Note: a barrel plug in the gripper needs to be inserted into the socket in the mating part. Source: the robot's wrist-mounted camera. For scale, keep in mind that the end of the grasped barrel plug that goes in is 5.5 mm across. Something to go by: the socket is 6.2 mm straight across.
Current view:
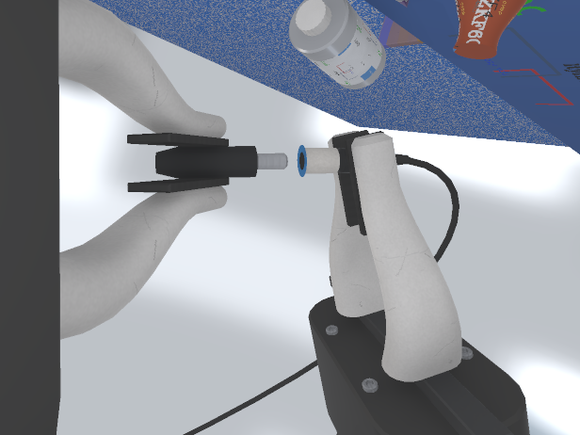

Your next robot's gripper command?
It's lined up and straight, so guide it straight in.
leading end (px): (286, 161)
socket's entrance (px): (301, 160)
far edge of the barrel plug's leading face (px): (285, 161)
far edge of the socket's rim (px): (299, 160)
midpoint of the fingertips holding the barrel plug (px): (211, 162)
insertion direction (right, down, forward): [0.98, -0.01, 0.18]
